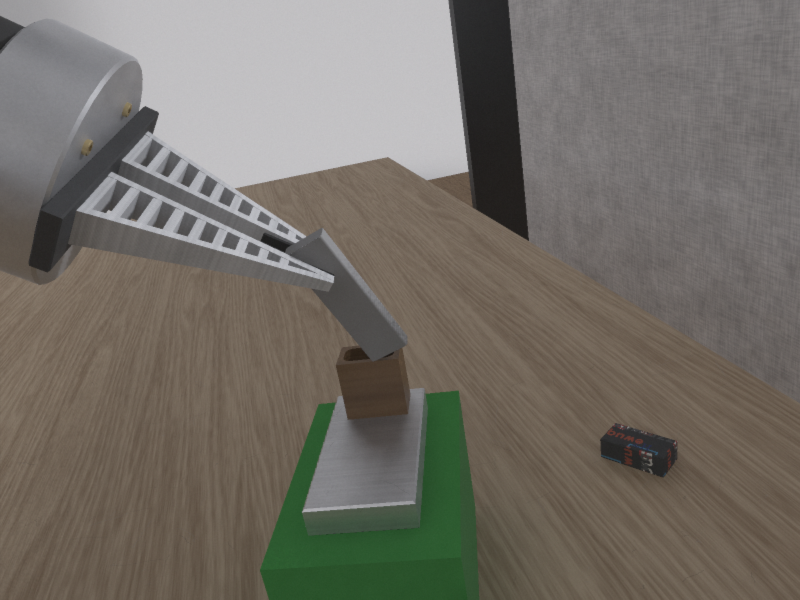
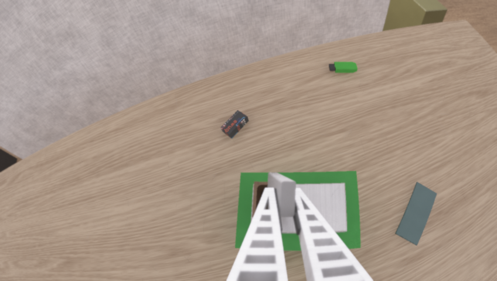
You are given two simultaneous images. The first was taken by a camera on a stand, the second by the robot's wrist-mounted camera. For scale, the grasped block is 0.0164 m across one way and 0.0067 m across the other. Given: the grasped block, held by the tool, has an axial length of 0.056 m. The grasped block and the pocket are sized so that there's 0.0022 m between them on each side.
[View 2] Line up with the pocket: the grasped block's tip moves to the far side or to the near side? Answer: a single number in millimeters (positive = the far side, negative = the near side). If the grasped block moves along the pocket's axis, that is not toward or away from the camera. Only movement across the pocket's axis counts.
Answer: -6.7
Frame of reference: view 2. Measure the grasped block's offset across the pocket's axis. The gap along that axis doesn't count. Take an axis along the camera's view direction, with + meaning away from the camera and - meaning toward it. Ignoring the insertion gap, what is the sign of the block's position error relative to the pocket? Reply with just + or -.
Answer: +
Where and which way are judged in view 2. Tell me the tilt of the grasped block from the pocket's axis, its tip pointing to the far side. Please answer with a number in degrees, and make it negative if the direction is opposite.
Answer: +26
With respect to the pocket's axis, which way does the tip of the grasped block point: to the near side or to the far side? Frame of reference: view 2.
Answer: Far side
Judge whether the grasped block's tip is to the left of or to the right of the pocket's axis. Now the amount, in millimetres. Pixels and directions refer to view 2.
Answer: 8.9 mm right
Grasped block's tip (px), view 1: [389, 348]
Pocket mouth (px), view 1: [369, 352]
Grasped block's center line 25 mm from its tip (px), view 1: [353, 304]
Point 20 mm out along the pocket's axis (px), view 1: [360, 307]
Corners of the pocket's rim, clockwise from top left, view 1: [346, 349], [395, 343], [393, 356], [342, 361]
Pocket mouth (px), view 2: [264, 199]
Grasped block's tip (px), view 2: [272, 184]
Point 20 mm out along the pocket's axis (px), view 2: [260, 192]
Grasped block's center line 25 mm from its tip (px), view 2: [278, 189]
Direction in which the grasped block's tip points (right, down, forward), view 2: [-0.04, 0.07, 1.00]
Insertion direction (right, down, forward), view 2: [0.16, 0.45, 0.88]
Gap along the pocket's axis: 3.7 mm
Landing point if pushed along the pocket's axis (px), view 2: [273, 185]
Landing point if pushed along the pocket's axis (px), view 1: [391, 356]
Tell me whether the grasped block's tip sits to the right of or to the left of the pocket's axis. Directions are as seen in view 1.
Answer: Right
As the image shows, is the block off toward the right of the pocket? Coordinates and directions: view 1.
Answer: Yes
